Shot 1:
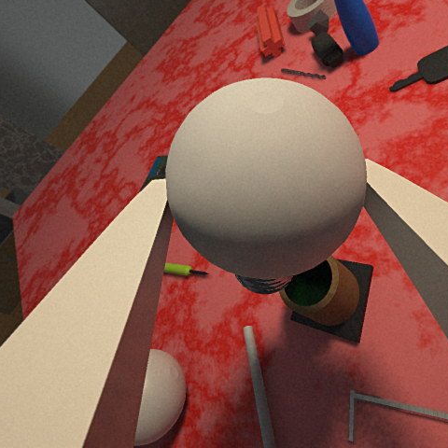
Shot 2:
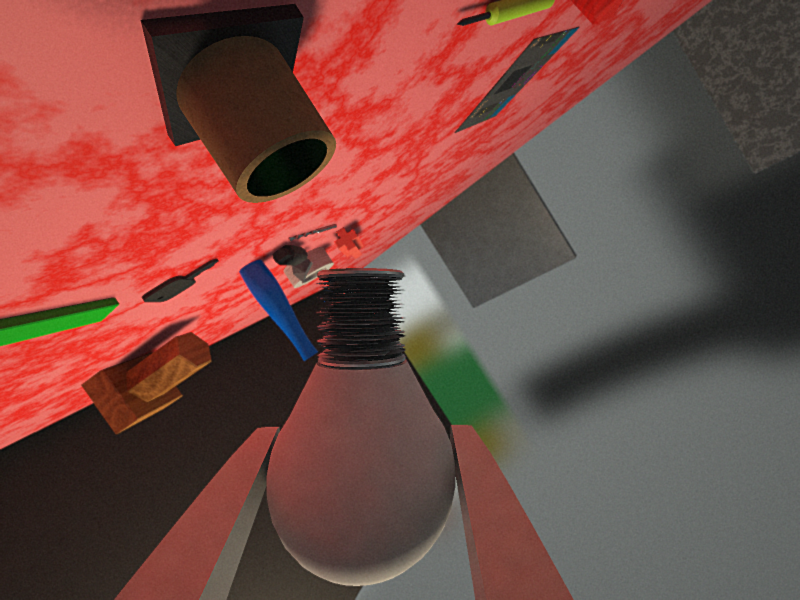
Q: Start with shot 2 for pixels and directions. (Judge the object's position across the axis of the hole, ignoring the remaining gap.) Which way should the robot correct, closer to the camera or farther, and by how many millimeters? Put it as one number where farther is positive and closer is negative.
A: +5 mm
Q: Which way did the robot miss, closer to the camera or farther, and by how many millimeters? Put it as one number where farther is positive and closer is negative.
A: -5 mm
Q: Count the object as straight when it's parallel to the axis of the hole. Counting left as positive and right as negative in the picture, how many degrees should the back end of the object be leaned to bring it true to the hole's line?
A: -32°
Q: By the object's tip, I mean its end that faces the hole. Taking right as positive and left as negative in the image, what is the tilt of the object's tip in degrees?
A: 32°
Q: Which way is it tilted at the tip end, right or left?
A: right
